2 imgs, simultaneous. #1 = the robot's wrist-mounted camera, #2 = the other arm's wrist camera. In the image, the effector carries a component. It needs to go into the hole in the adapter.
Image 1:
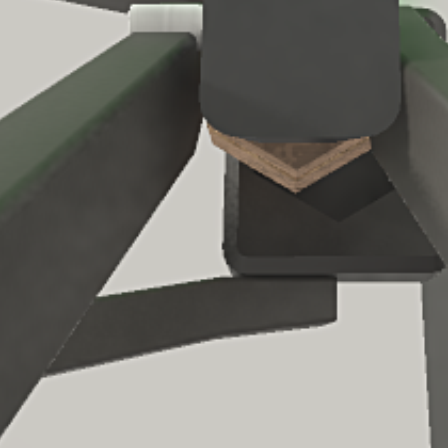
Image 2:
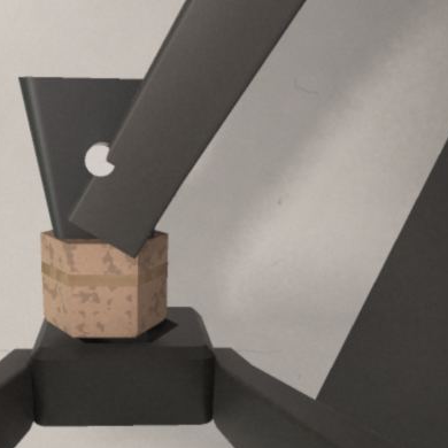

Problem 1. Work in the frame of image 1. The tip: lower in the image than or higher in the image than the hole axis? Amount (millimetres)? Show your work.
Tip at (296, 99), hole at (338, 124)
Gap along the axis ≈ 3.5 mm
Pushed straight in, it lands at (295, 104)
Its miss has a component of 18.7 px toward the top of the picture
Scale that way ≈ 6.18 px/mm
Offset = 18.7 / 6.18 = 3.0 mm
=> higher, 3.0 mm
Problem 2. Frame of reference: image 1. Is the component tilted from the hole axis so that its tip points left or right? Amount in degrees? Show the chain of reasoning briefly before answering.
Tip at (296, 99)
30 mm back along its center line: (298, 47)
If it were straight, that would be at (298, 47)
The difference has a component of 0.0 px right
At about 7.5 px/mm, that's 0.0 / 7.5 = 0.0 mm
Its back end leans asin(0.0 / 30) = 0° that way
=> 0°
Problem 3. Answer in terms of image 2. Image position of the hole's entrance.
(118, 325)
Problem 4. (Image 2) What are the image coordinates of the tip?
(105, 320)
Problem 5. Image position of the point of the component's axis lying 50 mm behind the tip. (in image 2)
(103, 100)
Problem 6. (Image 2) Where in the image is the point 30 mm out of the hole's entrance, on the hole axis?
(118, 205)
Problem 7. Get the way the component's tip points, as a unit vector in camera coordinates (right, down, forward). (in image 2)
[-0.02, 0.95, 0.31]
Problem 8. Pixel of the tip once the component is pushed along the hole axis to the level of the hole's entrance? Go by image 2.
(105, 334)
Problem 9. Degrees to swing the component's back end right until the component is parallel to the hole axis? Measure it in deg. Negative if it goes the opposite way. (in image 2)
0
